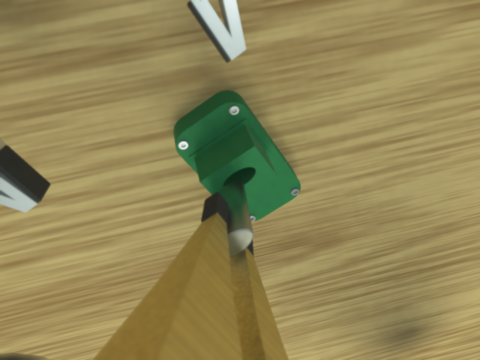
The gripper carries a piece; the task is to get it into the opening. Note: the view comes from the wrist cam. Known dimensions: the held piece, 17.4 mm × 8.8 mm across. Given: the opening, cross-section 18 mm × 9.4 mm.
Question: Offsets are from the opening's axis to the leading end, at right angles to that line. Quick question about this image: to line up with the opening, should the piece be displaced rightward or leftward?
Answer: It should be displaced rightward.

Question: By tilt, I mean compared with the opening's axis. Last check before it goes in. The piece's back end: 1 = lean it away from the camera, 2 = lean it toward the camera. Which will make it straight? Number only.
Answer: 1

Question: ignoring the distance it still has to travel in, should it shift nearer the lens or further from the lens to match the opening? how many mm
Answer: nearer the lens, 3.8 mm

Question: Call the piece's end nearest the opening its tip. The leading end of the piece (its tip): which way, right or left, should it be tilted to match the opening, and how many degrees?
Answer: Left, 4°

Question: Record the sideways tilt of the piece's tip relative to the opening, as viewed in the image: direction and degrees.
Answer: Right, 4°

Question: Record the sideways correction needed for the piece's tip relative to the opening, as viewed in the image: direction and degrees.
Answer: Left, 4°
